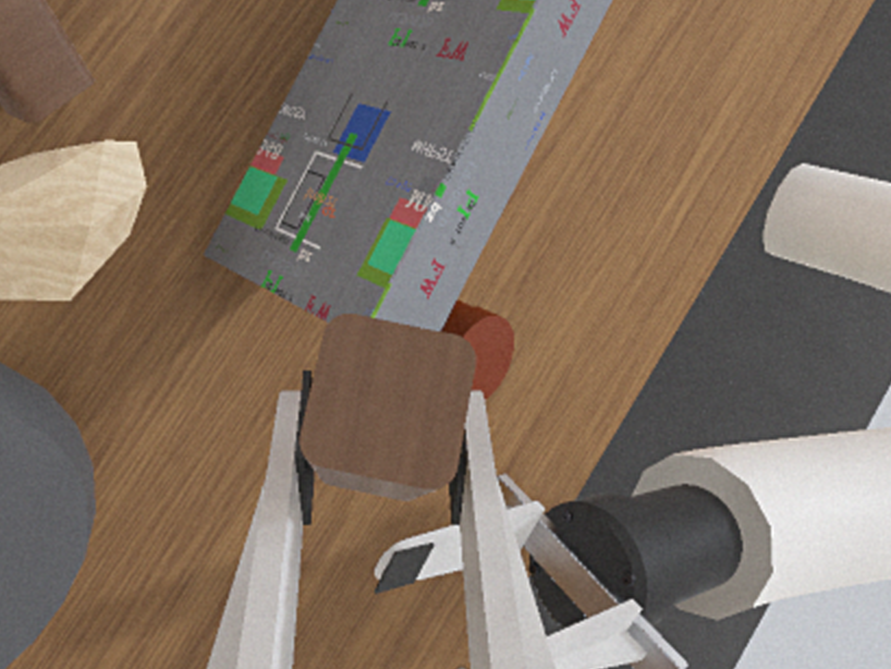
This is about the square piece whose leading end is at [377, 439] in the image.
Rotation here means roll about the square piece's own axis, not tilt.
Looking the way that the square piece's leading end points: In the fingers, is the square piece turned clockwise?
yes

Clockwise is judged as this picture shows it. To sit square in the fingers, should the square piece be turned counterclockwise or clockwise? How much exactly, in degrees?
counterclockwise, 11.6°

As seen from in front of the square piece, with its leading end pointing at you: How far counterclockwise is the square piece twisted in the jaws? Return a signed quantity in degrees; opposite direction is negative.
11.6
